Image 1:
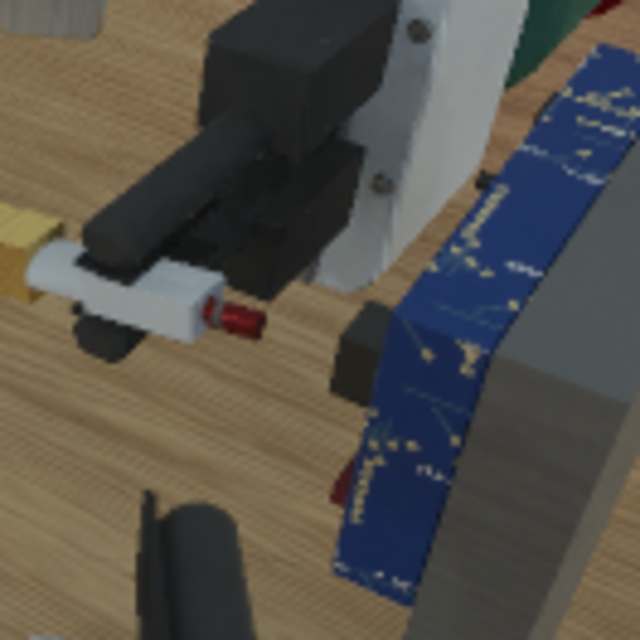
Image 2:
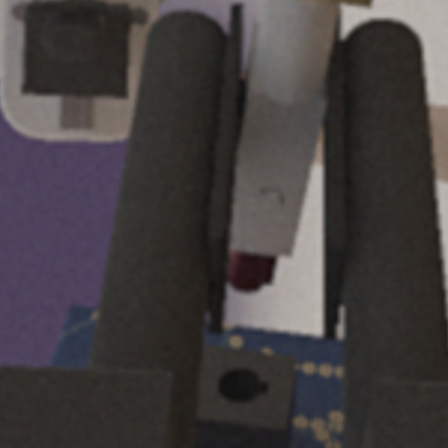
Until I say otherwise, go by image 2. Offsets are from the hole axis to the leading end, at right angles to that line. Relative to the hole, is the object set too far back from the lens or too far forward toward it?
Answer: Too far back from the lens, 2.8 mm.
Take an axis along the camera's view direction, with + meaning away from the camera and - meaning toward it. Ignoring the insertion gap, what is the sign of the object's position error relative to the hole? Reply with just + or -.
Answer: +
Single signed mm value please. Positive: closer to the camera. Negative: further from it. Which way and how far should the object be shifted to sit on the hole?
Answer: 2.8
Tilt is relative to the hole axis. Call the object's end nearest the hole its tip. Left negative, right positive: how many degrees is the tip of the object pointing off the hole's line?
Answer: -7°
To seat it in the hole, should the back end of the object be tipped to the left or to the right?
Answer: left
